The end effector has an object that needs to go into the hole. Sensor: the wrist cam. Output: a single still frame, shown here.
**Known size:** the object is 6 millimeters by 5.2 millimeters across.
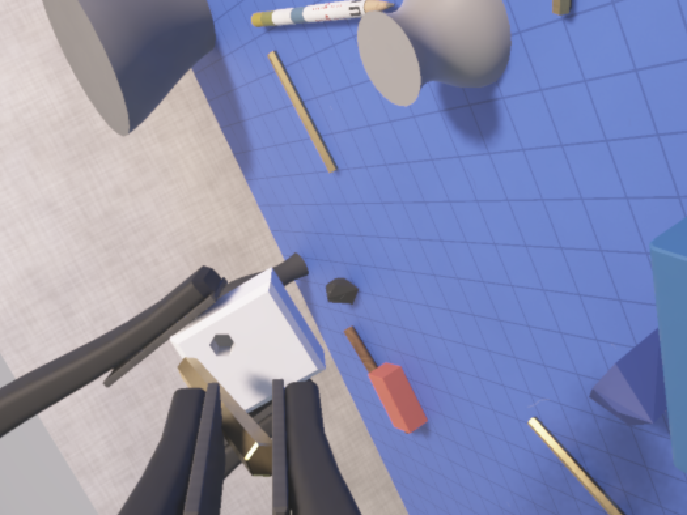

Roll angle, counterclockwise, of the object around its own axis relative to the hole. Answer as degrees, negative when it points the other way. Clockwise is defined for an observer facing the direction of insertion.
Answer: -10

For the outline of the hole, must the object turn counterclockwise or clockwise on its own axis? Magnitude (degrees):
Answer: 10 deg counterclockwise

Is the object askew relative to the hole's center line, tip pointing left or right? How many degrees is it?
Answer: 12 deg left

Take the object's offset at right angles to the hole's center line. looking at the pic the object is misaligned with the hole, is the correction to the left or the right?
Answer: to the right

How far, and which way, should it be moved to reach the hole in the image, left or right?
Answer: 6.2 mm right

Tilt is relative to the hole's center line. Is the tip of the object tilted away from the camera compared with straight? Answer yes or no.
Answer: yes

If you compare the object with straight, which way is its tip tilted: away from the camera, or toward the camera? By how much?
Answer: Away from the camera, 14 degrees

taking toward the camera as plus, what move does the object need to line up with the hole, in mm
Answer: +4.1 mm

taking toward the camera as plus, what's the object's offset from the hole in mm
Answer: -4.1 mm

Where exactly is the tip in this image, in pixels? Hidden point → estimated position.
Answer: [189, 367]

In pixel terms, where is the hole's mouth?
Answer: [222, 344]

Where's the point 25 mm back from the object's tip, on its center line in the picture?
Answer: [207, 390]

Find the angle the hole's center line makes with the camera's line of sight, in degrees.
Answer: 20

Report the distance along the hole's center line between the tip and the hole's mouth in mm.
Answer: 10.6 mm

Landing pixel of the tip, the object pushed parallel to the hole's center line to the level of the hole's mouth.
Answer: [194, 352]

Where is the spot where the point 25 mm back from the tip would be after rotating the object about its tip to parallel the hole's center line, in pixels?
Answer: [174, 410]
